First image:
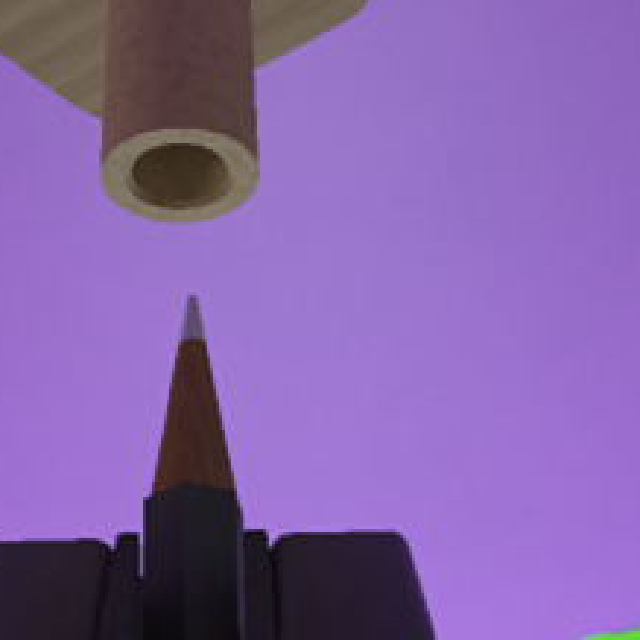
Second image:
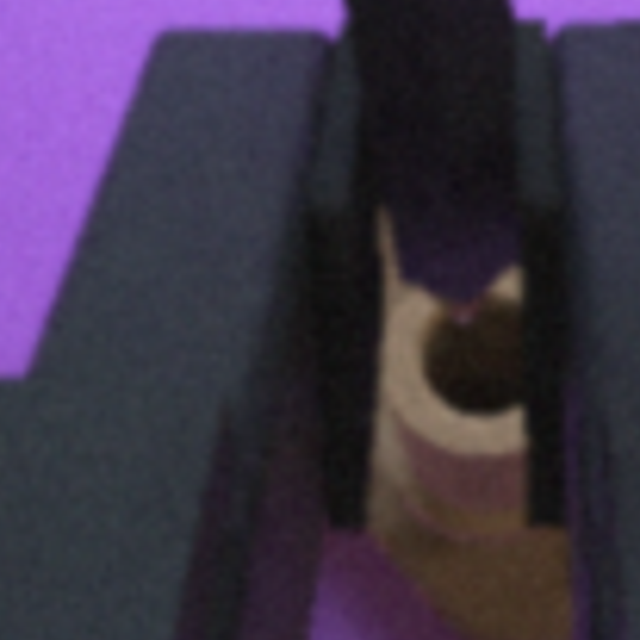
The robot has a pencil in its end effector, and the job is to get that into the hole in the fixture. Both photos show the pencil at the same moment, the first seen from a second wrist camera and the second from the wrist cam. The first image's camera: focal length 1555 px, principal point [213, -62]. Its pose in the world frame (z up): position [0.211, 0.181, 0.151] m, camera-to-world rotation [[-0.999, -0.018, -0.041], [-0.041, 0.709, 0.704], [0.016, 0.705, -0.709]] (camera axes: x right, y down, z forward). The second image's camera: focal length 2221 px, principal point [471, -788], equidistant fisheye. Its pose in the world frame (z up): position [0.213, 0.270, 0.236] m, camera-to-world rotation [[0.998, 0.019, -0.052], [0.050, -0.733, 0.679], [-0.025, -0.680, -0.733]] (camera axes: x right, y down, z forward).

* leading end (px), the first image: [192, 297]
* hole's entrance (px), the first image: [180, 177]
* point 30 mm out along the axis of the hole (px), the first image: [180, 447]
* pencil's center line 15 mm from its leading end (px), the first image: [193, 441]
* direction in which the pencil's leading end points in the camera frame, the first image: [-0.02, -0.70, 0.71]
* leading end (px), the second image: [463, 317]
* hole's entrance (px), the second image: [483, 358]
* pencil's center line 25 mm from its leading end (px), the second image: [452, 224]
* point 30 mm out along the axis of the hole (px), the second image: [474, 261]
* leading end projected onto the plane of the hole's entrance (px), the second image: [468, 359]
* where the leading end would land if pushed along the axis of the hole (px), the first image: [191, 176]
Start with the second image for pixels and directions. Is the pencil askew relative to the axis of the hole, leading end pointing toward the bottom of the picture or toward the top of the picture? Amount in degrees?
0°
